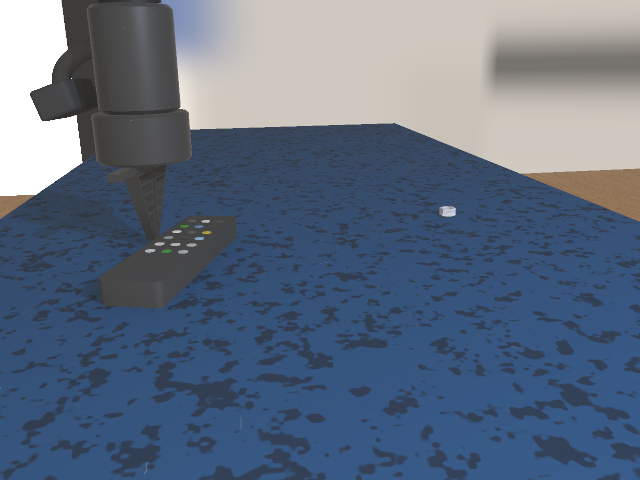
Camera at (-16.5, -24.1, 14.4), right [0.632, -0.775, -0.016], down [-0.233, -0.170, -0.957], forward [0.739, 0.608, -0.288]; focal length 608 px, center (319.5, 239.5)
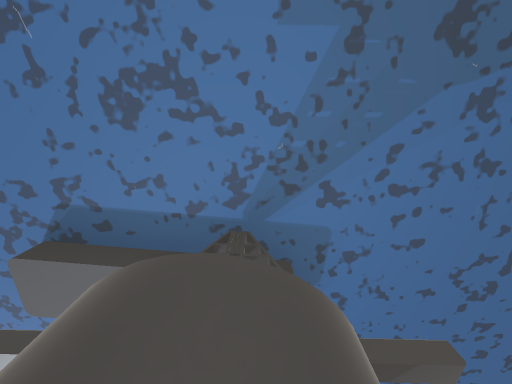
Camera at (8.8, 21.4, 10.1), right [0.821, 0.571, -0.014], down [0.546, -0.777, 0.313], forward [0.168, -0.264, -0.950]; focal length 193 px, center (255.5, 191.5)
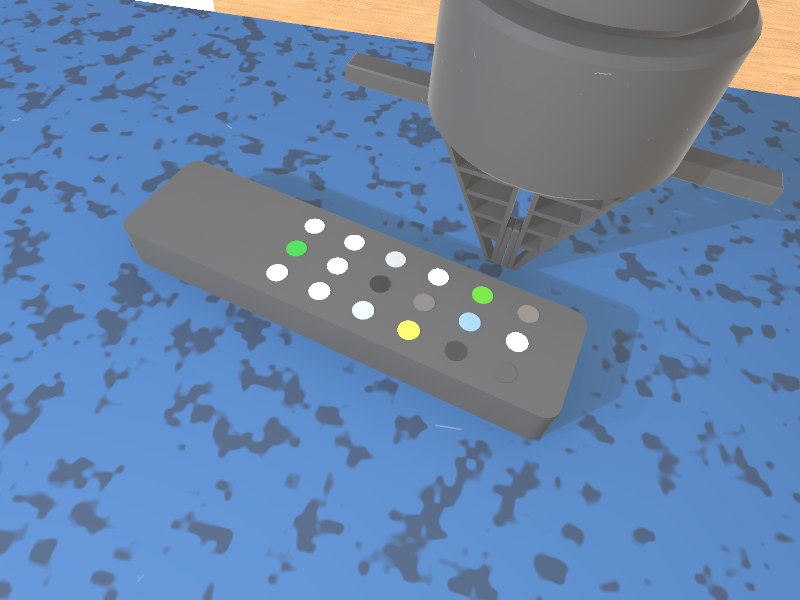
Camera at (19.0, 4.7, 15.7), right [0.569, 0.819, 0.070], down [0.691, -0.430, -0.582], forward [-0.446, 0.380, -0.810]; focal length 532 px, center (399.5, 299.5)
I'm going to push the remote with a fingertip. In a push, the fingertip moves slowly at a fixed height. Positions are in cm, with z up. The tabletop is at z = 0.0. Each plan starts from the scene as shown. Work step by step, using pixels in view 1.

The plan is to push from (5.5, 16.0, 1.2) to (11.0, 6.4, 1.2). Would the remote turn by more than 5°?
Center of mass: (178, 253)
Path: (88, 248) to (234, 254)
Looking along the push, its line passes 0.6 cm right of the center of mass.
Pushing on the right turns it counterclockwise.
Answer: Yes.

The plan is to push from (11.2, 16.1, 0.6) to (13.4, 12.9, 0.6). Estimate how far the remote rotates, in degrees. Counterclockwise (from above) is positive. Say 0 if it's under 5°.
Center of mass: (178, 253)
Path: (153, 237) to (200, 238)
Looking along the push, its line passes 4.7 cm left of the center of mass.
Pushing on the left turns it clockwise.
Answer: -15
